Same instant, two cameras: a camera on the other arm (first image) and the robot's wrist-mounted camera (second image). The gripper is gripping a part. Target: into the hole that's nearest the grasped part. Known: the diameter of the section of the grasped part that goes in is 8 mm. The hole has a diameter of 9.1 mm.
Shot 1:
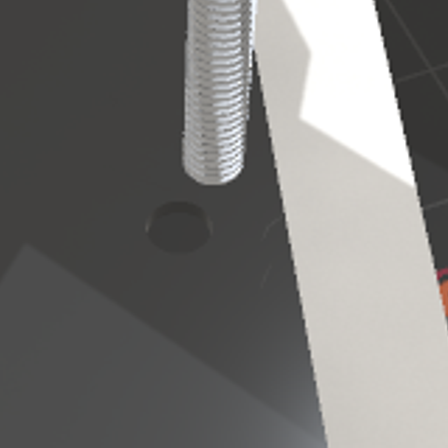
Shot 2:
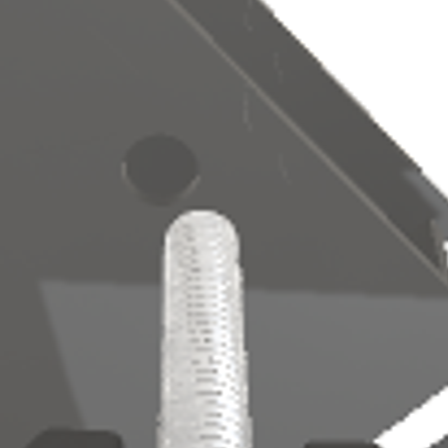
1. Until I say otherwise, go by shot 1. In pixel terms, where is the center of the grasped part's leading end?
(213, 162)
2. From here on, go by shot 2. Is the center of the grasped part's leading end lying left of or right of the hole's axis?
right
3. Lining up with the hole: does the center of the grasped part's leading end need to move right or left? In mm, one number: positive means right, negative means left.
-5.4
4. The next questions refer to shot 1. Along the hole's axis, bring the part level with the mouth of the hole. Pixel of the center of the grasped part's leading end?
(210, 246)
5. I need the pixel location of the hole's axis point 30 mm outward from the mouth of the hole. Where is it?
(180, 80)
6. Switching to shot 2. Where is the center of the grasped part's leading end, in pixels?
(201, 241)
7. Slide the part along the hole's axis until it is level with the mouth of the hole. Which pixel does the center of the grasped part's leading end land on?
(206, 171)
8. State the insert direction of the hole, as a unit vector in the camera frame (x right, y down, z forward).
[0.03, -0.51, 0.86]
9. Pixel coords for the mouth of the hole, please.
(160, 170)
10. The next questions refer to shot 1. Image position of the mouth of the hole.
(178, 227)
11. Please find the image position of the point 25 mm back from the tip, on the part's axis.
(220, 35)
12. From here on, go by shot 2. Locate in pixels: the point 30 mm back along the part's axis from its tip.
(204, 408)
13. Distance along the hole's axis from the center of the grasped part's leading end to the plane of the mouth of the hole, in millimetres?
18.0 mm
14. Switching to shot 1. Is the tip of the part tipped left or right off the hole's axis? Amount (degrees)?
left, 1 degree
